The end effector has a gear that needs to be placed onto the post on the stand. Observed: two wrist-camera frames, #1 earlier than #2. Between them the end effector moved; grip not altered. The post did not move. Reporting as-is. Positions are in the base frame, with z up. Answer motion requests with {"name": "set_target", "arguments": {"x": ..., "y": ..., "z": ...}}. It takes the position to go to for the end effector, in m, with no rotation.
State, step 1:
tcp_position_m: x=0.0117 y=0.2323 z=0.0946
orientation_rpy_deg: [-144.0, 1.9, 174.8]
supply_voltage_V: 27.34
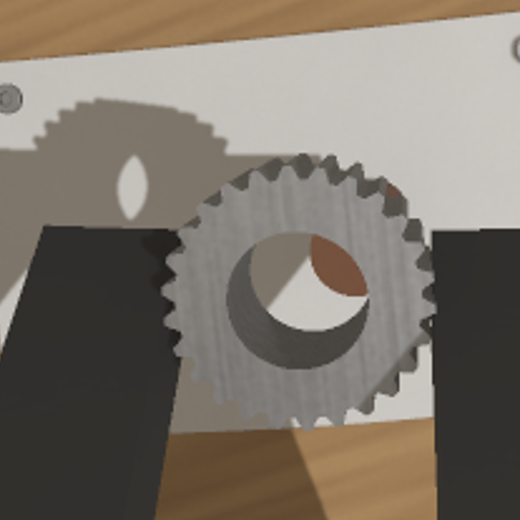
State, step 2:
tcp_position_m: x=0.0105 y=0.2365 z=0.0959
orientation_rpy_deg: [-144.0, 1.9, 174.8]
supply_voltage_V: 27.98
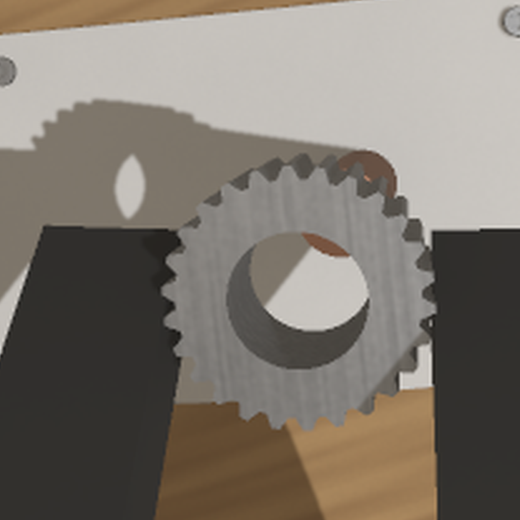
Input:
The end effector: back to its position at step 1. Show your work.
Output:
Now at x=0.0105 y=0.2365 z=0.0959
Move by x=0.0012 y=-0.0042 z=-0.0013
x: 0.0105 + 0.0012 = 0.0117
y: 0.2365 - 0.0042 = 0.2323
z: 0.0959 - 0.0013 = 0.0946
Answer: {"name": "set_target", "arguments": {"x": 0.0117, "y": 0.2323, "z": 0.0946}}
